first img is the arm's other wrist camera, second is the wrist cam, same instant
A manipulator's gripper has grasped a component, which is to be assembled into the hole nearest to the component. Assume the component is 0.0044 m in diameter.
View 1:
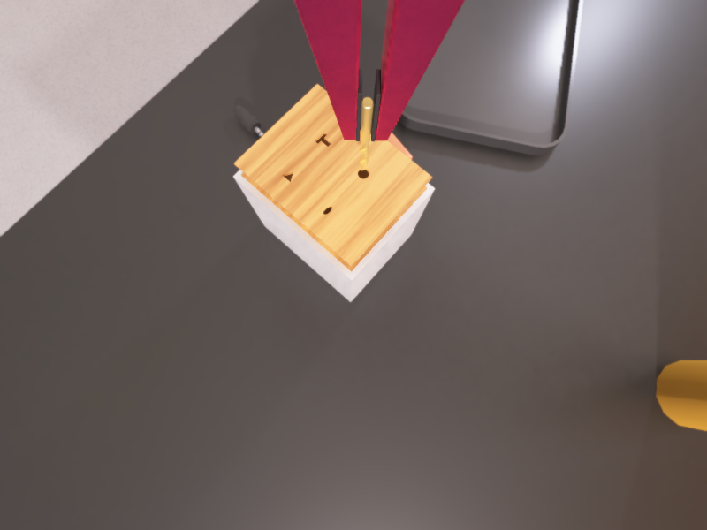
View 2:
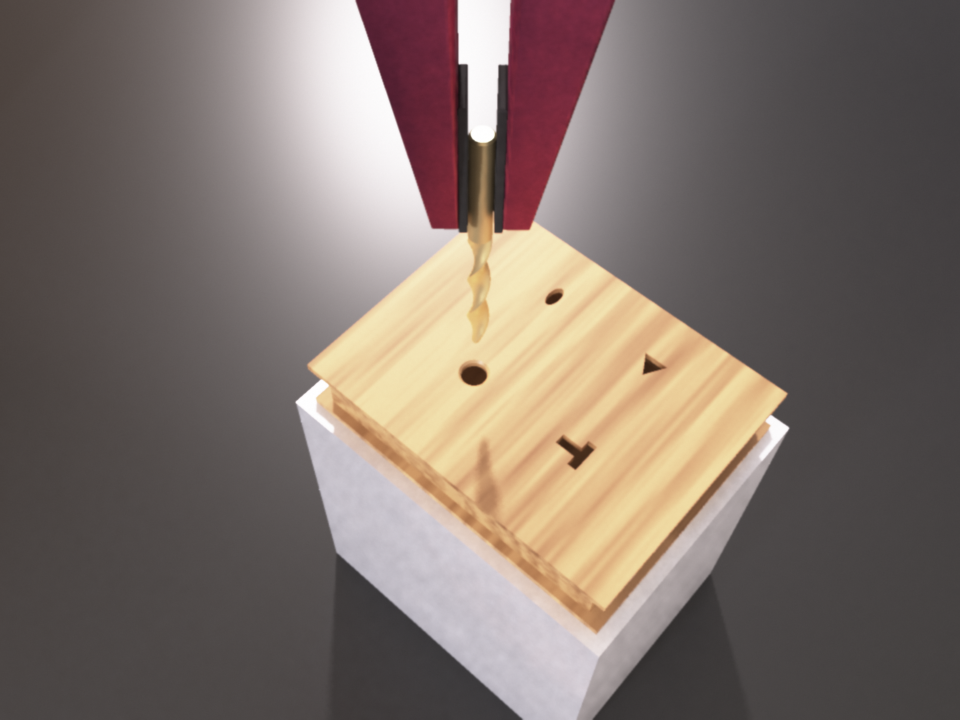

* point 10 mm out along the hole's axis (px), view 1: [364, 164]
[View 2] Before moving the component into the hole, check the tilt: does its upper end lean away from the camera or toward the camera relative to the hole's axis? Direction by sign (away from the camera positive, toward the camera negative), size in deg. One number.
2.0
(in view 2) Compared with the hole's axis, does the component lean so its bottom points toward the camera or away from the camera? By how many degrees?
toward, 2.0°
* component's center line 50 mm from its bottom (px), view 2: [482, 148]
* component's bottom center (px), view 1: [363, 166]
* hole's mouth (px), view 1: [363, 173]
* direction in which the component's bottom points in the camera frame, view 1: [-0.02, 0.19, 0.98]
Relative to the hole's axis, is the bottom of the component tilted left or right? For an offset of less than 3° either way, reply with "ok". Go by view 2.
ok
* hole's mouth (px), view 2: [474, 373]
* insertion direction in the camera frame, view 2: [-0.01, 0.53, 0.84]
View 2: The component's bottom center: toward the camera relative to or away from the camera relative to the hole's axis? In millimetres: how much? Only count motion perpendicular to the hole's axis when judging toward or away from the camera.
away, 1.9 mm
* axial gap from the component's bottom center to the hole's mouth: 11.4 mm
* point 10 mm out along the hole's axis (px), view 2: [474, 346]
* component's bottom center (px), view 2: [477, 334]
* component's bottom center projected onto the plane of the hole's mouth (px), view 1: [362, 176]
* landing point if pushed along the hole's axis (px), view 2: [476, 365]
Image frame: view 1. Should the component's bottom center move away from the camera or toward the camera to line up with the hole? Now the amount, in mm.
away, 1.9 mm
